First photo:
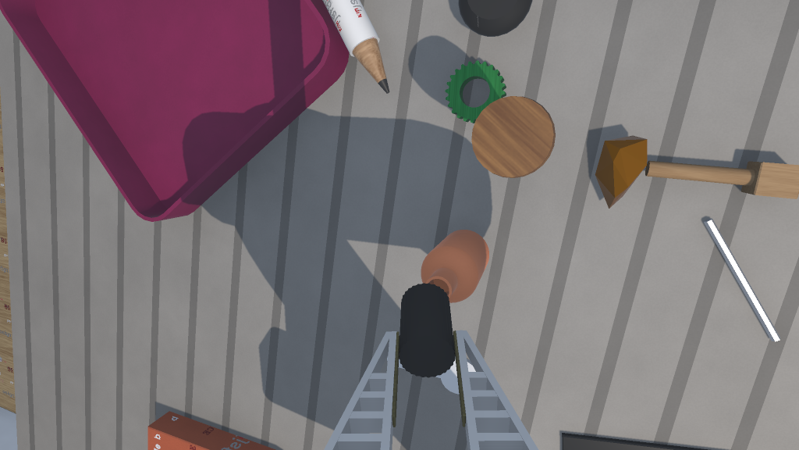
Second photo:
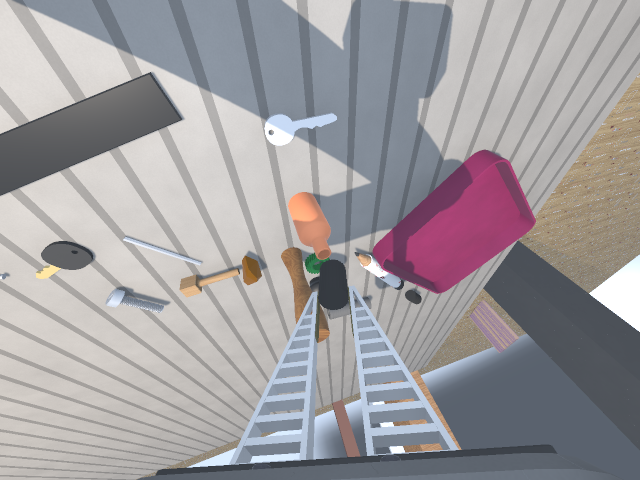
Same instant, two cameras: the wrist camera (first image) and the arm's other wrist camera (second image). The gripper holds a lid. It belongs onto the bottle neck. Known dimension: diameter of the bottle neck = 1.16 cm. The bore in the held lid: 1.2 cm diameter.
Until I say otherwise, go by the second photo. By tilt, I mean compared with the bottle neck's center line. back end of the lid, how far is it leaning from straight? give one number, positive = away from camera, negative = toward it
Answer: -20°
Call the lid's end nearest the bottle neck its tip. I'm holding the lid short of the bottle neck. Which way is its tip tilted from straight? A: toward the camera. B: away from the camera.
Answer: B
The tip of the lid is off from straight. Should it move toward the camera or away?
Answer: toward
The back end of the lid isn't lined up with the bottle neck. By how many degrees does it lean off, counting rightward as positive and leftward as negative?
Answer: -13°
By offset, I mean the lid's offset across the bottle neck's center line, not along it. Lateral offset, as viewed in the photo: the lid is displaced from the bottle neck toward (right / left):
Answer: Right
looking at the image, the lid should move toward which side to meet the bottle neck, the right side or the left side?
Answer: the left side
